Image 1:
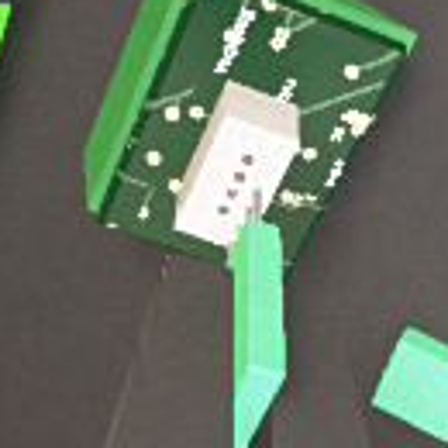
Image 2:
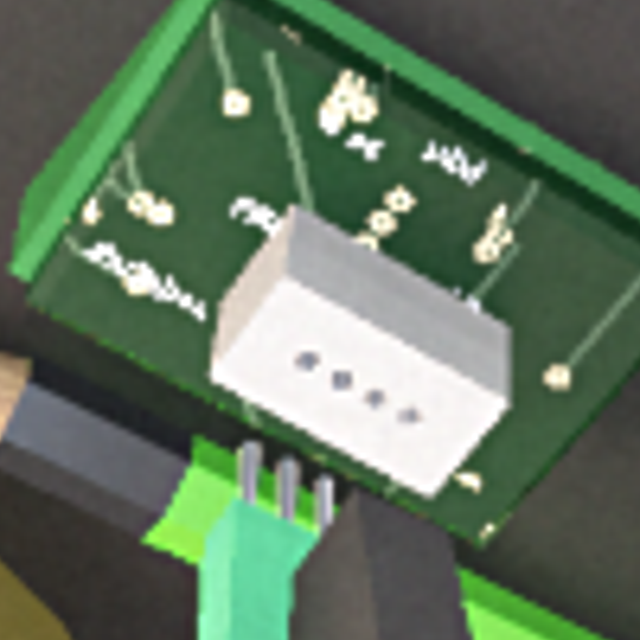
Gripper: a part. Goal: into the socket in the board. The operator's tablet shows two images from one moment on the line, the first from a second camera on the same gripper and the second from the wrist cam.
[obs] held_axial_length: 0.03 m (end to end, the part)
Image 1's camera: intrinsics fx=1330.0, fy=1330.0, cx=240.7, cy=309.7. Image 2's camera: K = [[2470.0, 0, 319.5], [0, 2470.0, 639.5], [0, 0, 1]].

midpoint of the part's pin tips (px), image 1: x=244, y=218
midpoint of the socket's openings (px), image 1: x=235, y=186
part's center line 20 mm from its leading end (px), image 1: x=244, y=340
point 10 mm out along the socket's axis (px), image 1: x=233, y=234
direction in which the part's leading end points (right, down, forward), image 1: [0.00, -0.65, 0.76]
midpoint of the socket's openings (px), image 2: x=359, y=390
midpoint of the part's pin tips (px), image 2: x=306, y=474
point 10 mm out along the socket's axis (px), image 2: x=351, y=487
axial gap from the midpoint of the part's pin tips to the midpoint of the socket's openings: 1.1 cm
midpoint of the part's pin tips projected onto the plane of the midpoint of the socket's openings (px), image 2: x=317, y=367
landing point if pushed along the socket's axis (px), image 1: x=245, y=165

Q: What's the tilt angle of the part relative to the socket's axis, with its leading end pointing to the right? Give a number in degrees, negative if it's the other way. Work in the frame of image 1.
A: -1.1

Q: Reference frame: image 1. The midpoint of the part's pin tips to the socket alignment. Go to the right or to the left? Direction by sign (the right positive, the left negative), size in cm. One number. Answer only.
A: -0.1

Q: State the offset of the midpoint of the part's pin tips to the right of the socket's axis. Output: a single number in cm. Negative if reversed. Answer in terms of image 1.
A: 0.1

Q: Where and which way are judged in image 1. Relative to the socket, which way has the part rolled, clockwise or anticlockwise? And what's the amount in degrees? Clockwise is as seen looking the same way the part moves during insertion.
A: 1.9° anticlockwise

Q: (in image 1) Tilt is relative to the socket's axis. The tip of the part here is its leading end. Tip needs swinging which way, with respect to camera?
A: Away from the camera.

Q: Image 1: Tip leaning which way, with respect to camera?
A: Toward the camera.

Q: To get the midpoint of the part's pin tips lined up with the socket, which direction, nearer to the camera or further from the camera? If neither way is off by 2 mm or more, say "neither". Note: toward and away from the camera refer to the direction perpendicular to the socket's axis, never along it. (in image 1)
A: further

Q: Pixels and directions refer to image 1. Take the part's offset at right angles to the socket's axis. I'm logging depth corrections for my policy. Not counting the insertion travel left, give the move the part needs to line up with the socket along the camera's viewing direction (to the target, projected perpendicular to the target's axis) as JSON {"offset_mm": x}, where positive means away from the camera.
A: {"offset_mm": 3}

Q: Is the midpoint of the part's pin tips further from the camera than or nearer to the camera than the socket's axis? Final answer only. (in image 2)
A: nearer

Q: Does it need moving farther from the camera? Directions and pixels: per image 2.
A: Yes.
